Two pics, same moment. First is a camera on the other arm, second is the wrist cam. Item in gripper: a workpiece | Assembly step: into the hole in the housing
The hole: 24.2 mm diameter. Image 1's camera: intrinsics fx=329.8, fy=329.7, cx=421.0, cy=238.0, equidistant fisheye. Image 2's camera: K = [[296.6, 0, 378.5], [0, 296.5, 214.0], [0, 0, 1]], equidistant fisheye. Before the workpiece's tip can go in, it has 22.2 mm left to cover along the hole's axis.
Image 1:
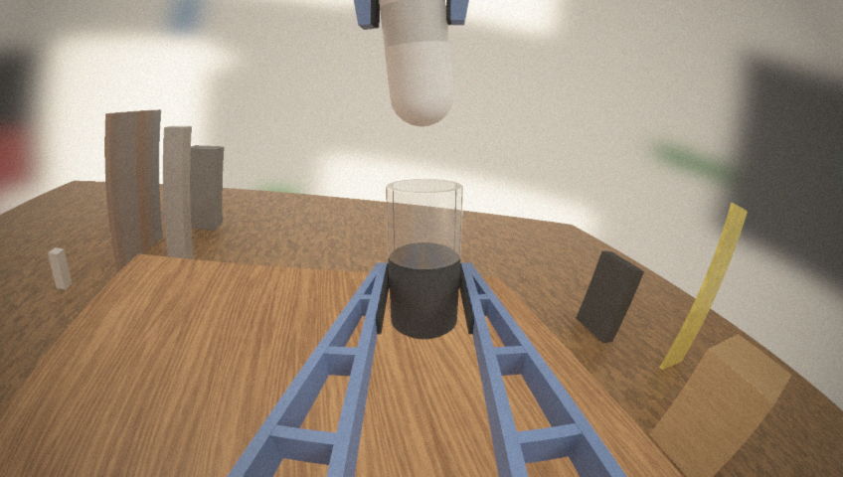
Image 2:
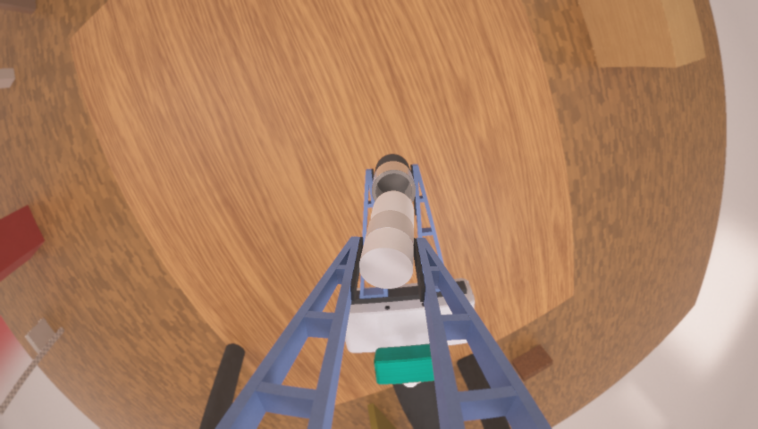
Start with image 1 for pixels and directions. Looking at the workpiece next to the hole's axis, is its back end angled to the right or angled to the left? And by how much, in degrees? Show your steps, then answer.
Tip at (424, 125)
30 mm back along its center line: (416, 44)
If it were straight, that would be at (424, 46)
The difference has a component of 7.7 px to the left
At about 2.83 px/mm, that's 7.7 / 2.83 = 2.7 mm
Its back end leans asin(2.7 / 30) = 5° that way, so its tip points to the right
Answer: Left, 5°
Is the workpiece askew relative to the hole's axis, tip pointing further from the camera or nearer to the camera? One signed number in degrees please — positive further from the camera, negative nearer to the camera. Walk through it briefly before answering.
If it were straight, the workpiece would be seen about 90° from end-on
It's seen about 81° from end-on
Its back end leans 90 - 81 = 9° nearer to the camera, so its tip points further from the camera
Answer: 9
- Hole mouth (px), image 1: (424, 185)
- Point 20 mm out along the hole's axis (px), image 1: (424, 131)
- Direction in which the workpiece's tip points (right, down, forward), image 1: [0.09, 0.88, 0.47]
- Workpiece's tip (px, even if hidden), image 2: (394, 201)
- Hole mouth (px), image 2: (393, 191)
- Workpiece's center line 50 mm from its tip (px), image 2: (387, 255)
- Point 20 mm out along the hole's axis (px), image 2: (394, 201)
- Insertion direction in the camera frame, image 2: [0.03, -0.37, 0.93]
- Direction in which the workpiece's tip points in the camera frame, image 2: [0.10, -0.51, 0.85]
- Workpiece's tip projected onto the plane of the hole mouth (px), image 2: (393, 190)
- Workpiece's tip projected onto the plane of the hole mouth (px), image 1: (424, 184)
